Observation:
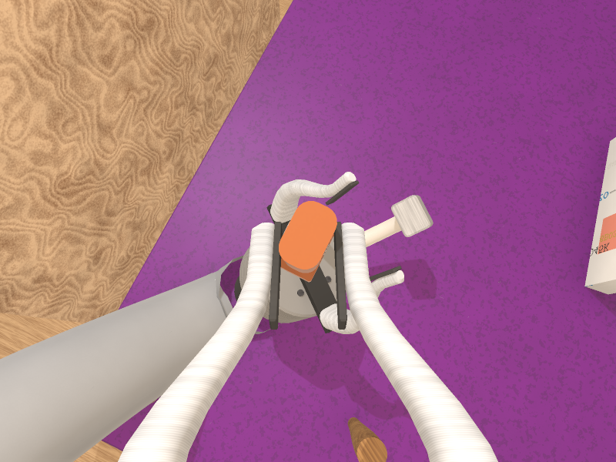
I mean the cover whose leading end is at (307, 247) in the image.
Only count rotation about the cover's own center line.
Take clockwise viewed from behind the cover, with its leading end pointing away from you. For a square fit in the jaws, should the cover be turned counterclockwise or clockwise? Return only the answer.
counterclockwise
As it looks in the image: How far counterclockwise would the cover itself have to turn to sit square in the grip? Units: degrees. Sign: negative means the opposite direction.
27
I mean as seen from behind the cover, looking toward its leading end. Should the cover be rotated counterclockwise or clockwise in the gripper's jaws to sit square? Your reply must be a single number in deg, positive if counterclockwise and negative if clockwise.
27
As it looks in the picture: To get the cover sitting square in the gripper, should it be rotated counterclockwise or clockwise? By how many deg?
counterclockwise, 27 degrees
